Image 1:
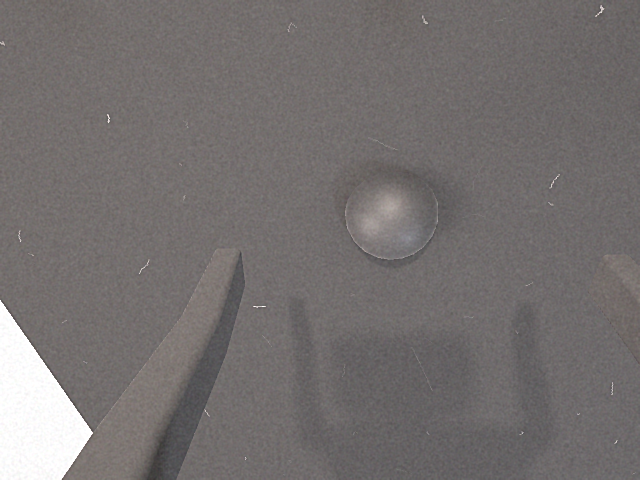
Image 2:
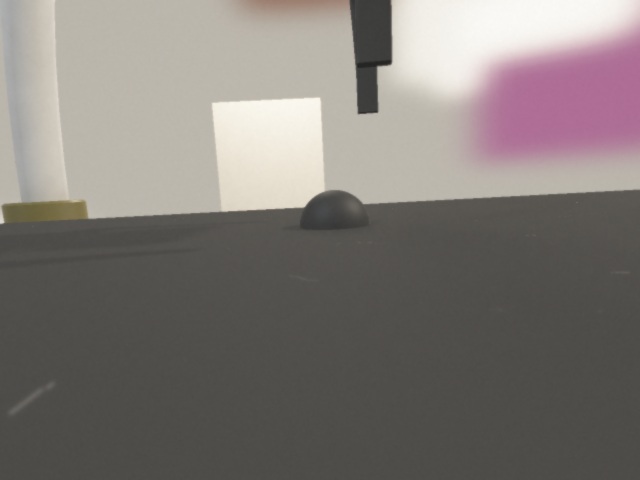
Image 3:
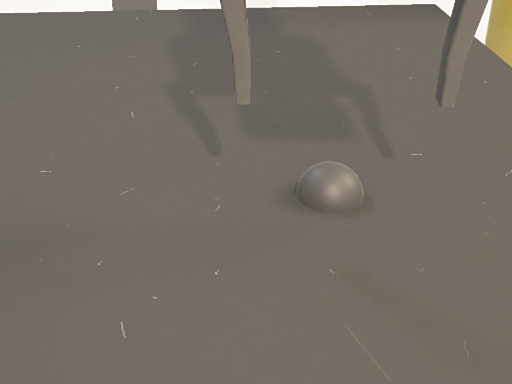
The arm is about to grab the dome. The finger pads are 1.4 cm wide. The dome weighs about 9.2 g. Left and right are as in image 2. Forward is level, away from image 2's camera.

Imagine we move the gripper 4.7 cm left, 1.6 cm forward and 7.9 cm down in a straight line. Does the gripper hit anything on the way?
Yes
